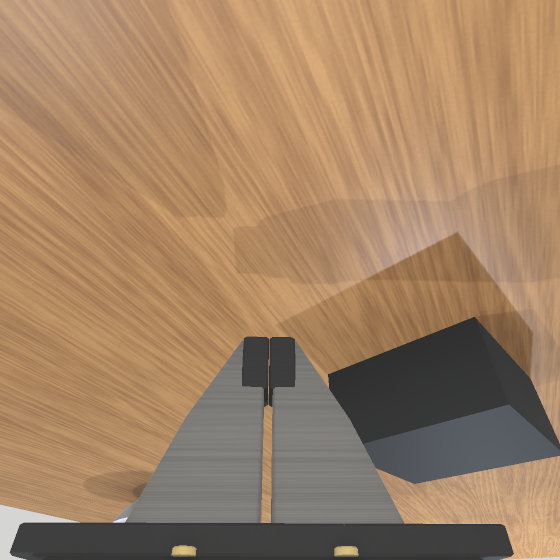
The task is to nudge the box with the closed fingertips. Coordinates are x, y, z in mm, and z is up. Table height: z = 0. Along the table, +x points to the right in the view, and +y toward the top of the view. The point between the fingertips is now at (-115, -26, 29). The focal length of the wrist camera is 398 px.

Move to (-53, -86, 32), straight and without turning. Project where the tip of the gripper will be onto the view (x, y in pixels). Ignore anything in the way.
(416, 426)

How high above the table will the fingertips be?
32 mm

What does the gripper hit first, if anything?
The box

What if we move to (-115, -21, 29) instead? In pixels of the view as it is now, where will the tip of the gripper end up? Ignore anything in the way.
(268, 339)

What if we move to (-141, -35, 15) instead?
(198, 327)

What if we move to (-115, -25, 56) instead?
(267, 433)

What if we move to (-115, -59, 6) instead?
(271, 341)

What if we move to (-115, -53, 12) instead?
(271, 347)

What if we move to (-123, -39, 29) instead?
(246, 367)
